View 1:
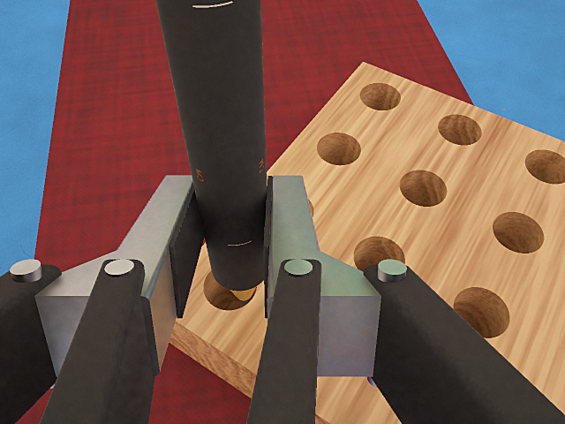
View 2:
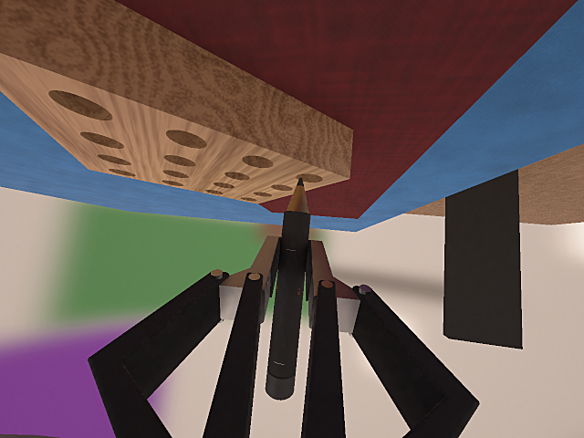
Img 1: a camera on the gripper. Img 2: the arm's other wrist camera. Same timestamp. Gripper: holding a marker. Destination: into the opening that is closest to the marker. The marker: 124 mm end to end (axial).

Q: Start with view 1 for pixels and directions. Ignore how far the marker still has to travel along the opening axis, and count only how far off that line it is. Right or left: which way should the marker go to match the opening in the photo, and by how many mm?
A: Left, 3.9 mm

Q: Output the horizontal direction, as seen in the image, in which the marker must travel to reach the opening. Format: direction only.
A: left

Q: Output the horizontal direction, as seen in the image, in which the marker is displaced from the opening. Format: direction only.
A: right

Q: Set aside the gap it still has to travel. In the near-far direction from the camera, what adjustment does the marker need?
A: Move it farther from the camera.

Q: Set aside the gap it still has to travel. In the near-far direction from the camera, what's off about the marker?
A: It's too near the camera.

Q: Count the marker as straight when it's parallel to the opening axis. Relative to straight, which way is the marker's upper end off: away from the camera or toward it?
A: Its upper end is off away from the camera.

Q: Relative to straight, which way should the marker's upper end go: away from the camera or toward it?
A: Its upper end should go toward the camera.

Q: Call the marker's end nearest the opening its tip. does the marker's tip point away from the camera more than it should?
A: no
